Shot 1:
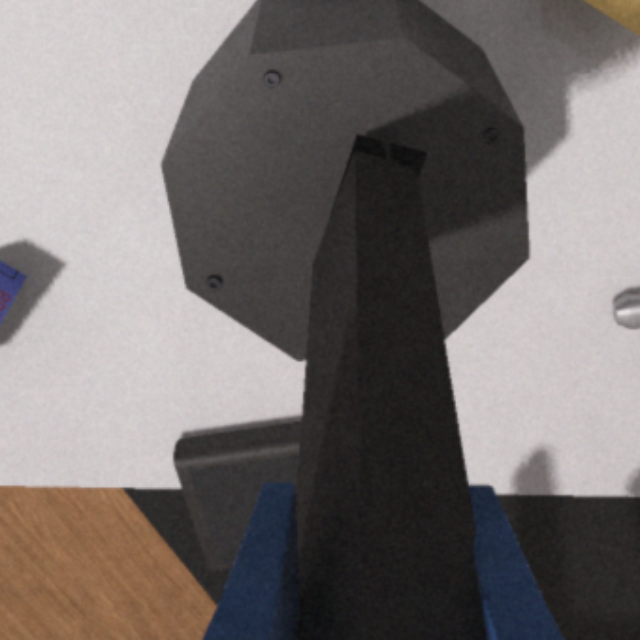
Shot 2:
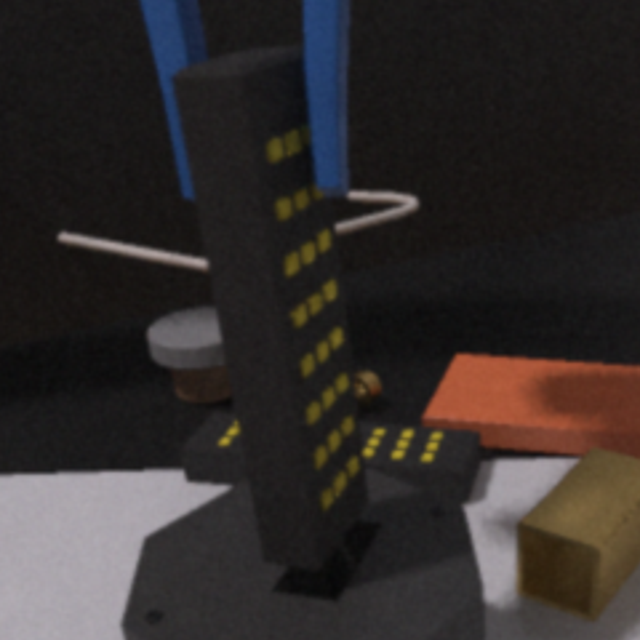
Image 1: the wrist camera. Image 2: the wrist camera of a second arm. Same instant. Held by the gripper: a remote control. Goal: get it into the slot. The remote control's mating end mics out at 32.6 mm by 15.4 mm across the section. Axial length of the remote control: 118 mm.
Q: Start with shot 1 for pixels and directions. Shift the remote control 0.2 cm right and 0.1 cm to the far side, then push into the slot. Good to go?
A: Not yet. Turn the remote control 2.3° counterclockwise, as seen from its tail end. Then make that move, and push it straight in.
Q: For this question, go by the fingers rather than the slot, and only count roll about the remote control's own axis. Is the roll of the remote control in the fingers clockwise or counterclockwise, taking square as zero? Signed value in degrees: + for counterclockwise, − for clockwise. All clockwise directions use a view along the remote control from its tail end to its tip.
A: -20.7
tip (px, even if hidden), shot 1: x=363, y=214
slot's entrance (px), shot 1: x=371, y=203
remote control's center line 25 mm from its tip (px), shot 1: x=365, y=275
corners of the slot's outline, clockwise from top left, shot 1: x=356, y=133, x=427, y=152, x=385, y=269, x=318, y=252
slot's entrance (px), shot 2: x=329, y=555
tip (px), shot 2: x=319, y=534
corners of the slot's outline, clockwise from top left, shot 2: x=323, y=515, x=383, y=523, x=337, y=601, x=270, y=591
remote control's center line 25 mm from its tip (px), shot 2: x=306, y=452
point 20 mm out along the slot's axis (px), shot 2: x=322, y=492
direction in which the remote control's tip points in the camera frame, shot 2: [0.06, 0.87, 0.49]
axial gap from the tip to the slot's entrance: 0.6 cm
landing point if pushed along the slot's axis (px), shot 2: x=321, y=554
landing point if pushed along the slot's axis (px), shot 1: x=362, y=200
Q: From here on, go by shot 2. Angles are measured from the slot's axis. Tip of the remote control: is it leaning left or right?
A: Right.
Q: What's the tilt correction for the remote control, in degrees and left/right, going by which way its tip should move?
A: 1.6° left
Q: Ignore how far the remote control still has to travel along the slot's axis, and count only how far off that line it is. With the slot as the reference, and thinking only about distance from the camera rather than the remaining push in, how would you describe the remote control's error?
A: Further from the camera than the target
